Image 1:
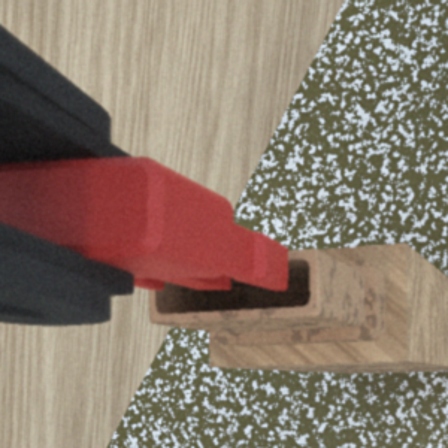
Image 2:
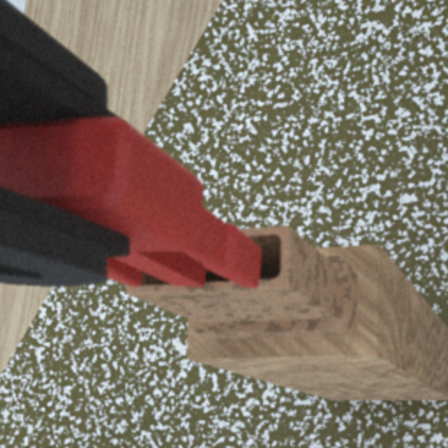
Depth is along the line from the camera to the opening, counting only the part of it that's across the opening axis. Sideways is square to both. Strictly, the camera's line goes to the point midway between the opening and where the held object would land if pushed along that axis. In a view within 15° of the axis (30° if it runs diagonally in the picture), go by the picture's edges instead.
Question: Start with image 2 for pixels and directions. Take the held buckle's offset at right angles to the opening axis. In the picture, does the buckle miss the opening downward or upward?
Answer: It misses downward in the picture.
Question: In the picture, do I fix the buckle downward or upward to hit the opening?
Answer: Fix it upward in the picture.
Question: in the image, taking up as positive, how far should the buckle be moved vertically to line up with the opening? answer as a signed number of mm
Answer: +2 mm
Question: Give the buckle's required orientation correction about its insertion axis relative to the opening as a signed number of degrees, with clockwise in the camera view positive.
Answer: -3°
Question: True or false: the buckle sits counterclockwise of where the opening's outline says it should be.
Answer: False.
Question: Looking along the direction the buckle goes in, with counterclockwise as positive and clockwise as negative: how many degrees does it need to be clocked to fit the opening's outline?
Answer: 3°
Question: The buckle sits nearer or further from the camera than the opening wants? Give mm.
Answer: Nearer, 1 mm.
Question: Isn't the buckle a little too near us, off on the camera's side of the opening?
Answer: Yes
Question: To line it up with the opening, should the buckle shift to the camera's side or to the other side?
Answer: the other side
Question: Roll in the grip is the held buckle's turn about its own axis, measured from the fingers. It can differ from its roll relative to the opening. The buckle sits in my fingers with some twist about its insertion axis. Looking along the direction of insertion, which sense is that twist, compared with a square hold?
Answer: Clockwise
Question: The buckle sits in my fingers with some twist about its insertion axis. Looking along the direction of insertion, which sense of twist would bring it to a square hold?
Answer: Counterclockwise
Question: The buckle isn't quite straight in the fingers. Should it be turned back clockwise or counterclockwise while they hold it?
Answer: It should be turned back counterclockwise, 3 degrees.
